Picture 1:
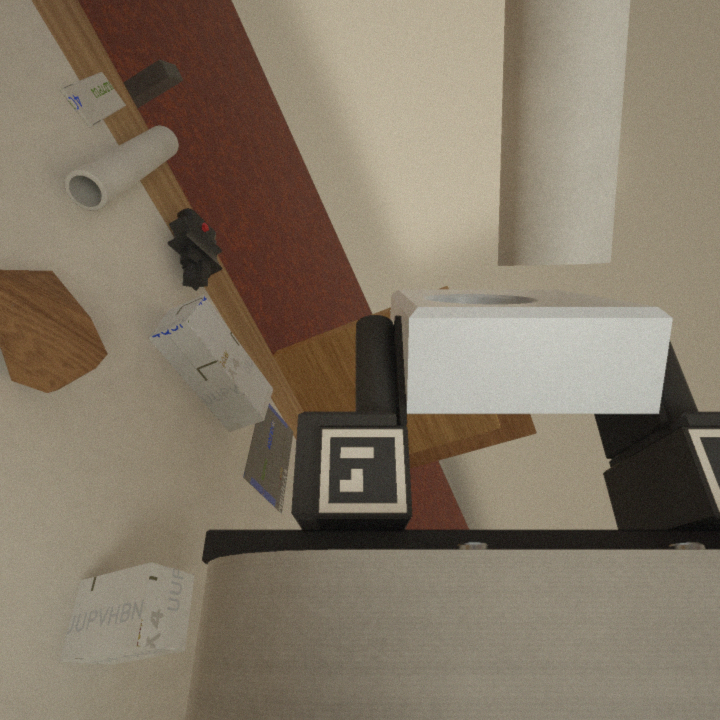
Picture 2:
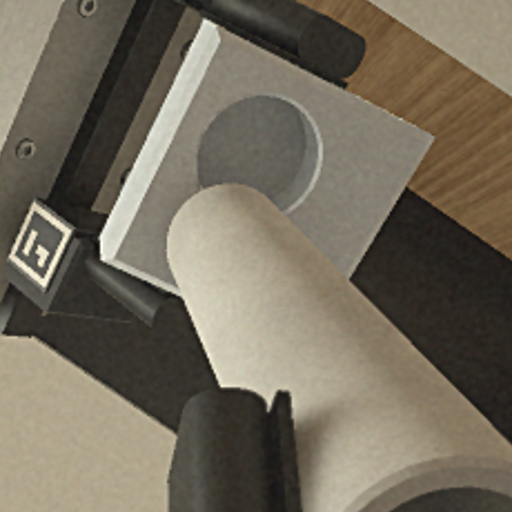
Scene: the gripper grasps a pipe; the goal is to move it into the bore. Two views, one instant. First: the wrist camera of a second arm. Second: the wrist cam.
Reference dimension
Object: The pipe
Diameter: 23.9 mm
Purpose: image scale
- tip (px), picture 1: (551, 264)
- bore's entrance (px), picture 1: (479, 298)
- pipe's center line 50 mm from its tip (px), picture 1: (563, 20)
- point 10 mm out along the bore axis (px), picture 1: (481, 254)
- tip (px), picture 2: (225, 243)
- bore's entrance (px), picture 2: (257, 160)
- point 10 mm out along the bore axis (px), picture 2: (266, 169)
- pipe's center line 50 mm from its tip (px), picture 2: (275, 319)
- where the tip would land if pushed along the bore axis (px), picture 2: (220, 234)
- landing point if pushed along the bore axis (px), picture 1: (548, 298)
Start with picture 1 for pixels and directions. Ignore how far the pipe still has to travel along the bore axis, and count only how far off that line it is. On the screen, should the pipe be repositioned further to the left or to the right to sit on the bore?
It should be repositioned further to the left.
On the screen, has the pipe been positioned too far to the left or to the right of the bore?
It has been positioned too far to the right.
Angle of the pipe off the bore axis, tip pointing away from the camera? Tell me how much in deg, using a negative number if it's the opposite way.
0
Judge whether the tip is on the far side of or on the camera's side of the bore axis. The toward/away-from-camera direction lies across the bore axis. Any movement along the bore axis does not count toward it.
far side
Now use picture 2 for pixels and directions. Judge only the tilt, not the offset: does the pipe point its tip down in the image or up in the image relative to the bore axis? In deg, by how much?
down, 1°
